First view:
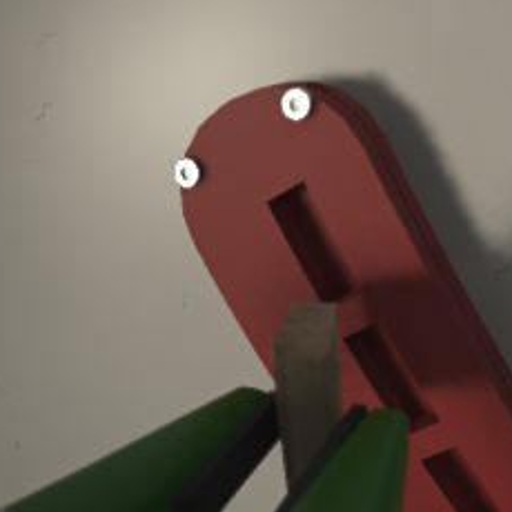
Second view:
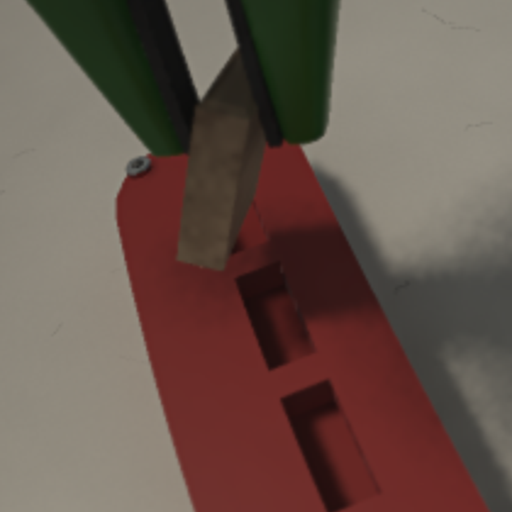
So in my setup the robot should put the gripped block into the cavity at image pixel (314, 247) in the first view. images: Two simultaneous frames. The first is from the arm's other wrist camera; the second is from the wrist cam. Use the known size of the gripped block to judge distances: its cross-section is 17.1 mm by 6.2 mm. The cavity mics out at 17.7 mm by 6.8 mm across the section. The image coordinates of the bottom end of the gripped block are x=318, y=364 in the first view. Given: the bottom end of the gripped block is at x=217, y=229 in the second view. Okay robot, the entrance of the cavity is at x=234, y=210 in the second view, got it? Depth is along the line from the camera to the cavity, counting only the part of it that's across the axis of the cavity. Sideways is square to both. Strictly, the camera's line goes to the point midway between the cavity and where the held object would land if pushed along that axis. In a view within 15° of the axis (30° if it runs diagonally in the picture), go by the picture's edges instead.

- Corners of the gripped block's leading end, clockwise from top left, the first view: x=298, y=308, x=331, y=307, x=337, y=417, x=306, y=418
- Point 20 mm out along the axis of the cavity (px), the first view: x=254, y=298
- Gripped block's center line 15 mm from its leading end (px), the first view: x=311, y=402
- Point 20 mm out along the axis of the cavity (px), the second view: x=207, y=105
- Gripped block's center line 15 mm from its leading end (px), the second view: x=233, y=134
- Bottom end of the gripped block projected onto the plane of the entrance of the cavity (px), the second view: x=232, y=276
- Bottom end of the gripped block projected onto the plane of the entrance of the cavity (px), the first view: x=339, y=336

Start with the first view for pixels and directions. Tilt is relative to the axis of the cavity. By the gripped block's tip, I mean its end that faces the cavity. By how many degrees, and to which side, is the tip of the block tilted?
18° to the left

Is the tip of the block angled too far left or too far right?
Too far left

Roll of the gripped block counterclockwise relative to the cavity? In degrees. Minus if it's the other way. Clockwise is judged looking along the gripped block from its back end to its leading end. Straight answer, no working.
-29

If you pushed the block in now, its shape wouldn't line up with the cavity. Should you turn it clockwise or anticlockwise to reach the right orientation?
Turn it anticlockwise.

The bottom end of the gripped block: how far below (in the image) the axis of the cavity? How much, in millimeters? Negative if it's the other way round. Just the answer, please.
13.3

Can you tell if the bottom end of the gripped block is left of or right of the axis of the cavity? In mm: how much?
1.8 mm right

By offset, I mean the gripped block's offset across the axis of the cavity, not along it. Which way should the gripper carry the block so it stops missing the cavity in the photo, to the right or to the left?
It should carry it to the left.

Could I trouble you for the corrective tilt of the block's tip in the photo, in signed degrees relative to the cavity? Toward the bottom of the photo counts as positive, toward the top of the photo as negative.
-7°

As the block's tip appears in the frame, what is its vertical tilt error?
Tip tilted down

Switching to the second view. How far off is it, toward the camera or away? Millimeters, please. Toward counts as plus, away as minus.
+13.1 mm

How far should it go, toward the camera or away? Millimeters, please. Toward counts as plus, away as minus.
-13.1 mm
